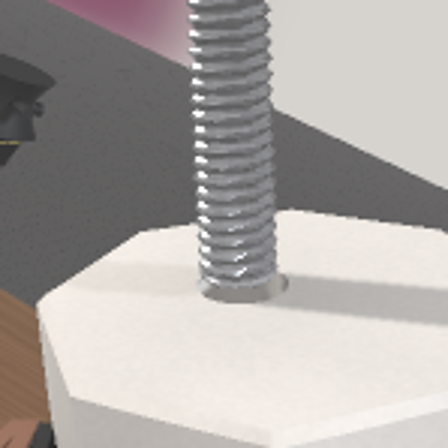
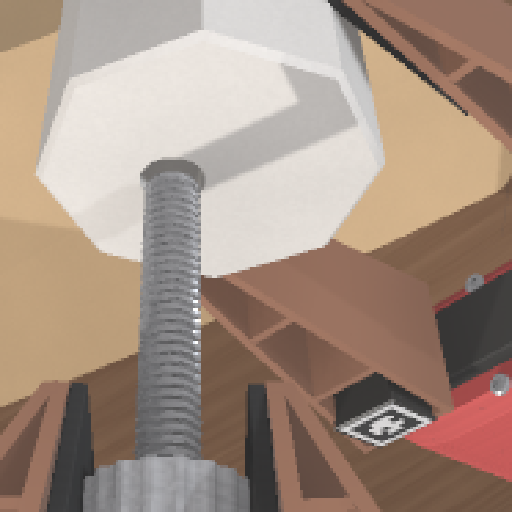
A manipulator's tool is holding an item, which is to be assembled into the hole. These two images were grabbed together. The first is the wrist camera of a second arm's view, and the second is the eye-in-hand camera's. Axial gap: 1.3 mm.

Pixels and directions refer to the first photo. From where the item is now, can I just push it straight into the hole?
Yes. It's lined up and straight, so slide it straight in.
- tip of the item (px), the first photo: (238, 273)
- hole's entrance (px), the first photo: (242, 283)
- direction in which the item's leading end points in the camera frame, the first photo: [0.01, 0.96, 0.27]
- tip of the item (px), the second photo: (172, 189)
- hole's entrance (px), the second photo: (172, 180)
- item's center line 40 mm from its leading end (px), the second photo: (168, 442)
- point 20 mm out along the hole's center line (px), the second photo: (170, 293)
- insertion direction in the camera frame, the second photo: [0.00, -0.67, 0.74]
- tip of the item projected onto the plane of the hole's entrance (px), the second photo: (172, 182)
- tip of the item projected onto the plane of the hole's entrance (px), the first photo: (239, 285)
